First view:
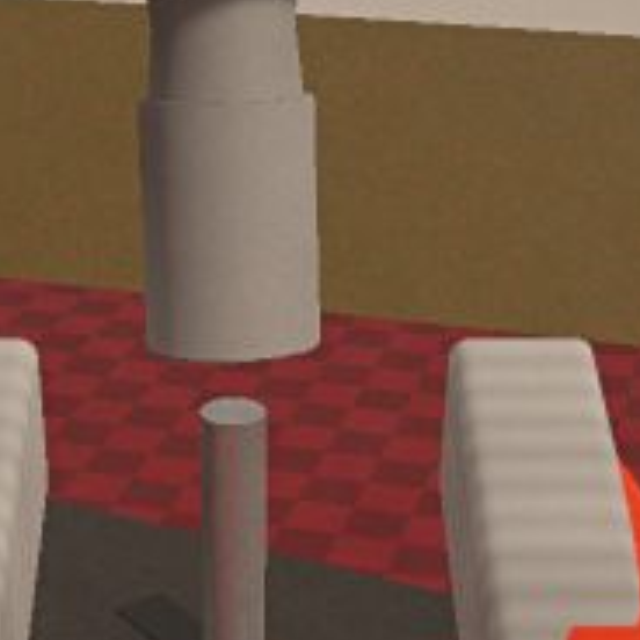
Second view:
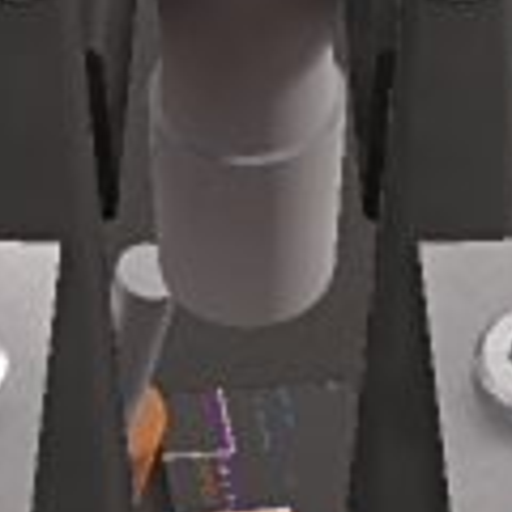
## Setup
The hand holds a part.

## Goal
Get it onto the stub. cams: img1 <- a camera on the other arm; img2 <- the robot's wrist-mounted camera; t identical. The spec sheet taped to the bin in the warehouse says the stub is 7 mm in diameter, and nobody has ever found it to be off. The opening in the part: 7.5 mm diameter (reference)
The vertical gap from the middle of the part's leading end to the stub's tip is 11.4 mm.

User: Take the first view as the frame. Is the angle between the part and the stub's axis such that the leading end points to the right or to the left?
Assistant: Right

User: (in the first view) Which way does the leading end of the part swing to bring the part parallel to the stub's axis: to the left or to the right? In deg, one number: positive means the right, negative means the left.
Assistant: -2

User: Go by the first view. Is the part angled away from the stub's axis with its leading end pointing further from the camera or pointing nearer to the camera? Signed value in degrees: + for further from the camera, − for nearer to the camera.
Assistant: -12

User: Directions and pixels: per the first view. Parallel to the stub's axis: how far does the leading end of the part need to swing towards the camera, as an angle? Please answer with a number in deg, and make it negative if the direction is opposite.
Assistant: -12

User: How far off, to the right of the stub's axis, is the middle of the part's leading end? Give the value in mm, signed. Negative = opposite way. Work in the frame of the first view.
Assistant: 0.1

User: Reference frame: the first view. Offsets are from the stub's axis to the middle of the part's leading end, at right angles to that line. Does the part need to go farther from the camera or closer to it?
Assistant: Farther from the camera, by 9.3 mm.

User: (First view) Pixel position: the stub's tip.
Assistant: [233, 411]

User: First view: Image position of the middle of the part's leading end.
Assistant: [233, 345]

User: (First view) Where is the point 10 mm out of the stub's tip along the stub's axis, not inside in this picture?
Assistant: [232, 323]

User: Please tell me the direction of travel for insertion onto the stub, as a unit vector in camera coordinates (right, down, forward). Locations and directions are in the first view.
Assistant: [0.00, 0.93, 0.36]

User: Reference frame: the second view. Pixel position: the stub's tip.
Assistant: [150, 270]

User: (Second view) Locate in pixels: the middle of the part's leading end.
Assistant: [246, 259]

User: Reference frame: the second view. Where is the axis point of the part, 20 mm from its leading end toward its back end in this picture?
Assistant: [246, 126]

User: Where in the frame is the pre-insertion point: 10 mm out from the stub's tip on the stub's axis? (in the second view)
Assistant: [164, 220]

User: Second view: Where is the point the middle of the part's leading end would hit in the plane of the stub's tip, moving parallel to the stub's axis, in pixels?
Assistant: [225, 314]

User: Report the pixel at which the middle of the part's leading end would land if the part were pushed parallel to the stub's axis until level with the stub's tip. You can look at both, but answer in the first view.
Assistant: [233, 449]
